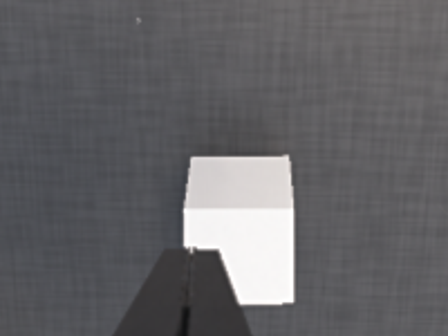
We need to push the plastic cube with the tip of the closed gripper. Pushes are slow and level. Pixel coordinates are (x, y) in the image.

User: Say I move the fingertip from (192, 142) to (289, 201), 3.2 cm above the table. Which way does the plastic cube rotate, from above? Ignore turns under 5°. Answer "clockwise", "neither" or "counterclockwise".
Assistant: clockwise

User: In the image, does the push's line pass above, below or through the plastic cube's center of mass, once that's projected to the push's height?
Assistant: Above it

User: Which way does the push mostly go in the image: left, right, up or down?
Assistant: right
